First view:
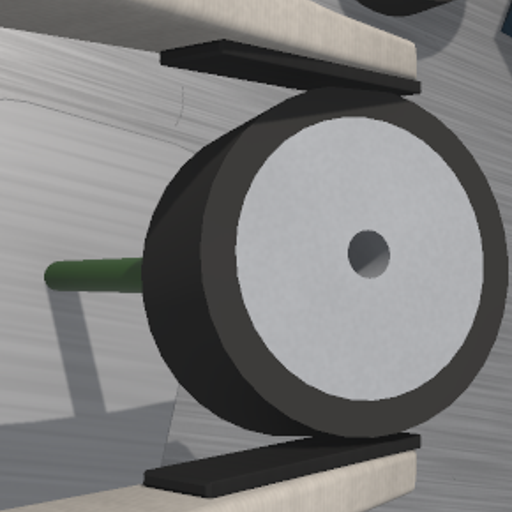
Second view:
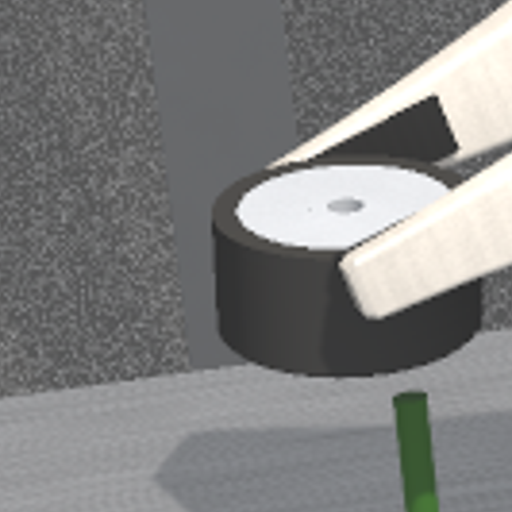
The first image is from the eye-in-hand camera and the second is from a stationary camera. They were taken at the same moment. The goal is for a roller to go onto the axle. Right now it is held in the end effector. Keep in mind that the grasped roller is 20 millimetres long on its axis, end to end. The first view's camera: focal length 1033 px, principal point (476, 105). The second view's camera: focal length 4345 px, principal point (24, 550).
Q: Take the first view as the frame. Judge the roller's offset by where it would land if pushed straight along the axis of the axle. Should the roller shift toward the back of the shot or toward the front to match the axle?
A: Toward the front

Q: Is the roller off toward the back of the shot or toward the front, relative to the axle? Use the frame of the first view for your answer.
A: Toward the back

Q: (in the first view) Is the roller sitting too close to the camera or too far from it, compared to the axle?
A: Too far

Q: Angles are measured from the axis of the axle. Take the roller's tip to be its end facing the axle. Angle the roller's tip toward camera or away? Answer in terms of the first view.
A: toward

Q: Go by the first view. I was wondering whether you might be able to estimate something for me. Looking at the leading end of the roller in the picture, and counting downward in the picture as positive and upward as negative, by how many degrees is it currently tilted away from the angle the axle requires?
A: +6°
